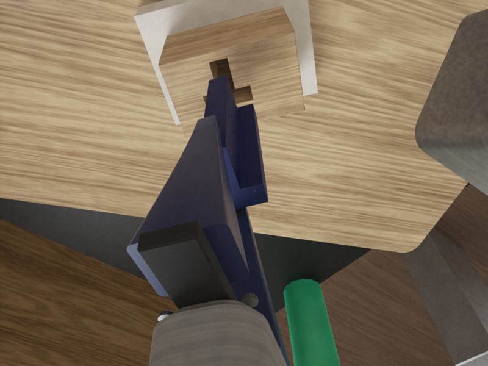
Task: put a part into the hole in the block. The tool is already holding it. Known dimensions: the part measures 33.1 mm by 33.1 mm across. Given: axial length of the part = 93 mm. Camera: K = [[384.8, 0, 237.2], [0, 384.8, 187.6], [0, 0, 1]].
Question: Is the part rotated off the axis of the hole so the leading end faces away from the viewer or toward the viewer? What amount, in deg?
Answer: Away, 5°
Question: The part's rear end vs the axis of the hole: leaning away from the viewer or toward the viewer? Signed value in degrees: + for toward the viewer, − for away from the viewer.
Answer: 5
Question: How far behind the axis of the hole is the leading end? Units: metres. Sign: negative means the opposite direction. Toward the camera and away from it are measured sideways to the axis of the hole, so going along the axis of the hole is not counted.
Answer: 0.0030
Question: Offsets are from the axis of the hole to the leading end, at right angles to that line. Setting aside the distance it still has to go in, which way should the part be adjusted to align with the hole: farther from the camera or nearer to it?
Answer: Nearer
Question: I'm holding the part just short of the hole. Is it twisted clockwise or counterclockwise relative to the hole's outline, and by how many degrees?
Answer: Counterclockwise, 3 degrees.
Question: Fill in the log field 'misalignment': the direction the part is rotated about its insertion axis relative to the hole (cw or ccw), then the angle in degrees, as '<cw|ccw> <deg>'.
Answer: ccw 3
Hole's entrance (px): (224, 83)
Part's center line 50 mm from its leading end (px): (224, 137)
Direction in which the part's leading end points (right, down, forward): [-0.02, -0.57, 0.82]
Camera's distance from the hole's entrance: 27.3 cm
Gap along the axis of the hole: 0.0211 m
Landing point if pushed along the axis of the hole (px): (225, 87)
